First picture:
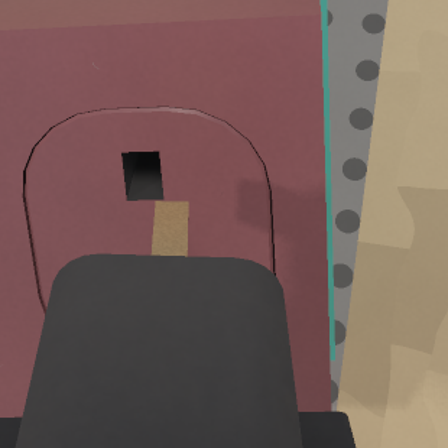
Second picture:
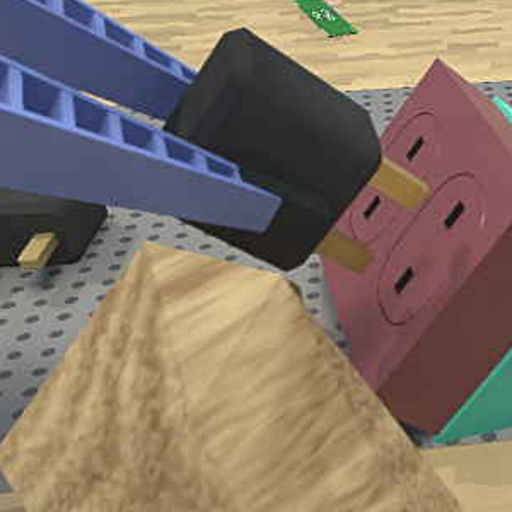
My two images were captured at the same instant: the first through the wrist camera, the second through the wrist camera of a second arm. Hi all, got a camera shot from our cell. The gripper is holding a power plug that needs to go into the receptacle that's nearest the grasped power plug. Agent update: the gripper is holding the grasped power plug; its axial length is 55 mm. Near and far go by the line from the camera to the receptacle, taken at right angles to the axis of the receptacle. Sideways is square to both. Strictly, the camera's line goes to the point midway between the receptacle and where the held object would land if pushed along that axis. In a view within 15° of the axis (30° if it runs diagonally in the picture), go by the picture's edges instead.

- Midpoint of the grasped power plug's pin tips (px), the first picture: (171, 296)
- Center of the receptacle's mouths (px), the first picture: (150, 246)
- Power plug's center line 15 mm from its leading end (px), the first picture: (167, 372)
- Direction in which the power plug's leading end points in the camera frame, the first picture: [0.07, -0.41, 0.91]
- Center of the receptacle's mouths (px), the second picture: (428, 248)
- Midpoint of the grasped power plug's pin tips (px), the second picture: (394, 231)
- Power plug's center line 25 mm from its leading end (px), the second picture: (309, 182)
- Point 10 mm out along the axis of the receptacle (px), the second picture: (398, 230)
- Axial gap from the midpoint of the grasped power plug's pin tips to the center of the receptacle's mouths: 12.6 mm
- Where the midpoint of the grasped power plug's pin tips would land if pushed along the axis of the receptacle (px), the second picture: (433, 255)
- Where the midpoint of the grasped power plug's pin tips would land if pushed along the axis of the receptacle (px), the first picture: (179, 243)
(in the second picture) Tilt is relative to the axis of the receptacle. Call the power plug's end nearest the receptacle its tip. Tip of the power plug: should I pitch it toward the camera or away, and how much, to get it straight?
Toward, 4°
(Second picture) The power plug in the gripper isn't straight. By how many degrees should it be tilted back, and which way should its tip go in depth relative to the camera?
4°, tip toward the camera
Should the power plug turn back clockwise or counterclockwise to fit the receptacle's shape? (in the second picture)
counterclockwise
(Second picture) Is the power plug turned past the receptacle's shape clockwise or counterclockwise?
clockwise
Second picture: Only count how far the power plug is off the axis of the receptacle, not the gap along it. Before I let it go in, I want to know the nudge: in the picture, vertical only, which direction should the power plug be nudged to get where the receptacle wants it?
Up
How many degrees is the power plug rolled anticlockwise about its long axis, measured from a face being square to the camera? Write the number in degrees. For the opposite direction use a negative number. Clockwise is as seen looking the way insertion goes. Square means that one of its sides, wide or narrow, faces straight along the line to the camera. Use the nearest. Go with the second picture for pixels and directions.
-22
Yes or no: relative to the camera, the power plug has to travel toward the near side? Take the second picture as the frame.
No
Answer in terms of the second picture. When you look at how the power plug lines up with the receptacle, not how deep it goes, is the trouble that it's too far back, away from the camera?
No
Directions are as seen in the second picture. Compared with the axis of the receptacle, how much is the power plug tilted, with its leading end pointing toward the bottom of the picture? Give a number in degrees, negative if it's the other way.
-1
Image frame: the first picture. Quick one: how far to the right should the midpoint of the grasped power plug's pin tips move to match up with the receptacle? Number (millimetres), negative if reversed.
-3.9
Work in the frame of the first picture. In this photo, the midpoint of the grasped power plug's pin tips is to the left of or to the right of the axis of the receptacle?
Right
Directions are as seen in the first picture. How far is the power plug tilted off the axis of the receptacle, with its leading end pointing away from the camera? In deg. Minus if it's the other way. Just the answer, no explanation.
1
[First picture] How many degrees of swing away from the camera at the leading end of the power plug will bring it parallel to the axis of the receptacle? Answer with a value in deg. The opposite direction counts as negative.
-1
